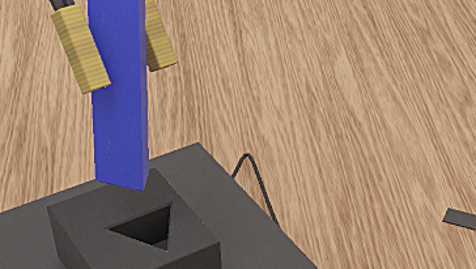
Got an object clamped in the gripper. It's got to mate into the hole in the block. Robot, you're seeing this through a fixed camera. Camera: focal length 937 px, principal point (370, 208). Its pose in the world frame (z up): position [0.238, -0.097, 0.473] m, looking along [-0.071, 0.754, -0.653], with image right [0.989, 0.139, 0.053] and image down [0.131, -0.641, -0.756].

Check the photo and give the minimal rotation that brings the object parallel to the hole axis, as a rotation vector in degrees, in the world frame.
[20, 2, 0]

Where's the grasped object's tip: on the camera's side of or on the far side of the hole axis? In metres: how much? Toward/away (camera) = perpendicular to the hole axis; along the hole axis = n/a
far side, 0.0102 m

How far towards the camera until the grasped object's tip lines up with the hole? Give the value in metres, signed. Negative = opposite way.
0.0102

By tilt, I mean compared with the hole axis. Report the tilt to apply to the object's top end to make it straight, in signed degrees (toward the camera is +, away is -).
+19°

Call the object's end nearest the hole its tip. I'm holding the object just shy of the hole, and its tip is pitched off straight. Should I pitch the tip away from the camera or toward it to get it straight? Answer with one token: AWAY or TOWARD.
AWAY

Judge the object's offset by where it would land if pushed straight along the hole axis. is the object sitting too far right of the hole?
no

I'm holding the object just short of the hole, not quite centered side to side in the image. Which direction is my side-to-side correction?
Rightward.

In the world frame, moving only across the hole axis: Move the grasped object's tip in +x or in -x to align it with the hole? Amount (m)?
+x, 0.0097 m

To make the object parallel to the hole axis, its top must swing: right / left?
left

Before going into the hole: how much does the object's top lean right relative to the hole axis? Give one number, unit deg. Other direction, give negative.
6

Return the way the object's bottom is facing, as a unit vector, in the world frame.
[0.04, -0.34, -0.94]

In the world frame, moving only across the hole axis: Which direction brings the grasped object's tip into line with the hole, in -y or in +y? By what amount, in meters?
-y, 0.0069 m

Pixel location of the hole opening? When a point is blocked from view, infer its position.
(148, 226)

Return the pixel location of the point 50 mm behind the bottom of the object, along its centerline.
(126, 85)

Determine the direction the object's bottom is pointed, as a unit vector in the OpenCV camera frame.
[-0.06, 0.93, 0.35]

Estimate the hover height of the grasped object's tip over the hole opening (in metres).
0.0218 m

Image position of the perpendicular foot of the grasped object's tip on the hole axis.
(143, 193)

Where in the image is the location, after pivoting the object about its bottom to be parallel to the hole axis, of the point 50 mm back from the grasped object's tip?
(117, 100)

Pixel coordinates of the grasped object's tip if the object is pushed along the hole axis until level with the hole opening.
(134, 215)
